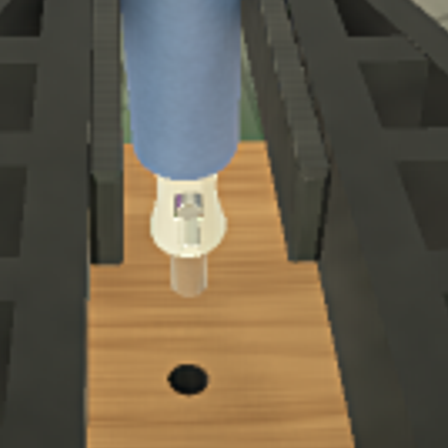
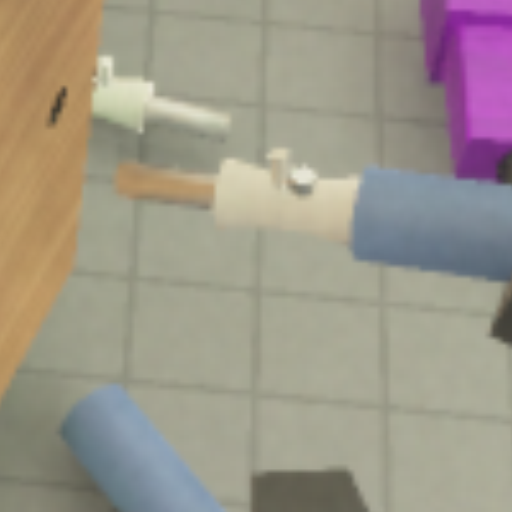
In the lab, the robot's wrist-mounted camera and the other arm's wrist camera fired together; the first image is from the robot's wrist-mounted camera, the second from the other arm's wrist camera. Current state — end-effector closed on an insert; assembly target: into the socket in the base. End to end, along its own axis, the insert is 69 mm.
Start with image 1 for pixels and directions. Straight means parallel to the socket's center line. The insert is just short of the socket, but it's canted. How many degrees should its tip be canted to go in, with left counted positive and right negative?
+2.5°
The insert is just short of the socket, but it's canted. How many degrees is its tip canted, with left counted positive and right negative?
-2.5°
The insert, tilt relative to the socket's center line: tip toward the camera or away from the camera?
away
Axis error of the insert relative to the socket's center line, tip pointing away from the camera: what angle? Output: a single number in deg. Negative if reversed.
13.8
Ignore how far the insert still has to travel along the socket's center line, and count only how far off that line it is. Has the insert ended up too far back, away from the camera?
Yes
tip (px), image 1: (189, 282)
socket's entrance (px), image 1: (188, 379)
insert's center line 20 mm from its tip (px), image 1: (186, 181)
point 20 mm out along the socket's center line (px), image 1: (197, 255)
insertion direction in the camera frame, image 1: [0.00, 0.86, 0.51]
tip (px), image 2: (120, 178)
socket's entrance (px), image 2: (57, 107)
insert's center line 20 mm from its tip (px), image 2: (296, 203)
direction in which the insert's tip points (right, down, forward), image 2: [-0.92, -0.14, 0.36]
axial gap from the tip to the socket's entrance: 8 mm
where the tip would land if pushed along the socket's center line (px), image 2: (52, 153)
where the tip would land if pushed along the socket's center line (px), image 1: (186, 329)
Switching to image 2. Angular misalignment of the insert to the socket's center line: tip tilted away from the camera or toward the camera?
away
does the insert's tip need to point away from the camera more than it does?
no
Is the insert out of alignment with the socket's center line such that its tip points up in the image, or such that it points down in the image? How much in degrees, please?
down, 11.6°
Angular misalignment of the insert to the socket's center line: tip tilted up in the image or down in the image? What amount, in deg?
down, 11.6°
